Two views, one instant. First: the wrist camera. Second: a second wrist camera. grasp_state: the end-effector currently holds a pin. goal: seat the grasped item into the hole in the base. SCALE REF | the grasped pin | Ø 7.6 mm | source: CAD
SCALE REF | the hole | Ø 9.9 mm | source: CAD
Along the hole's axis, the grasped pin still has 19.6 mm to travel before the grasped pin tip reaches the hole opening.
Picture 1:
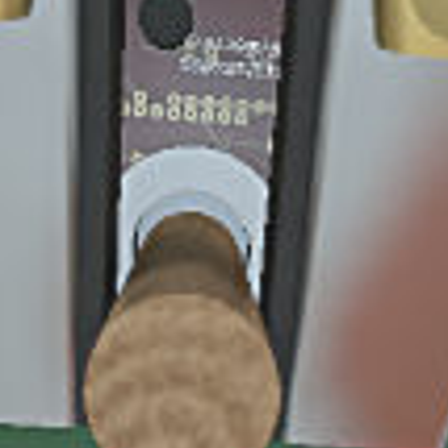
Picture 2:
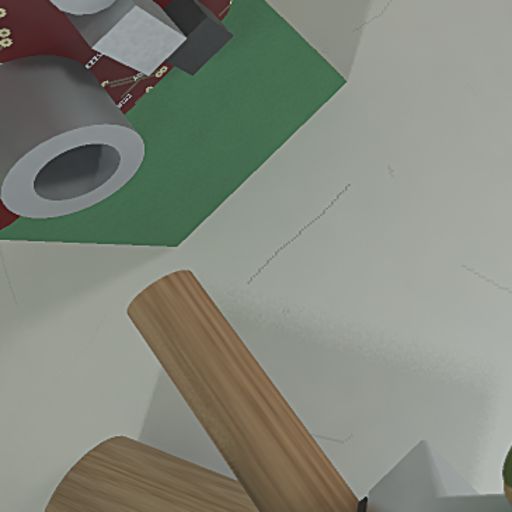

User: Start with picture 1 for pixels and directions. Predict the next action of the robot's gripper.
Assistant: It's lined up and straight, so guide it straight in.
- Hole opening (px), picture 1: (191, 252)
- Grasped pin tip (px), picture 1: (189, 267)
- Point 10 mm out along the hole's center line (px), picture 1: (190, 261)
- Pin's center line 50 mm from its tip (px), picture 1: (183, 367)
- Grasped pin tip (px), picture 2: (160, 293)
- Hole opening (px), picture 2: (79, 172)
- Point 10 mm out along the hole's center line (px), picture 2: (119, 231)
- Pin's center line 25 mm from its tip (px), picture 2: (294, 483)
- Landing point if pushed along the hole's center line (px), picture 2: (77, 172)
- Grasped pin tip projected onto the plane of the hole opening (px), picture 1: (191, 249)
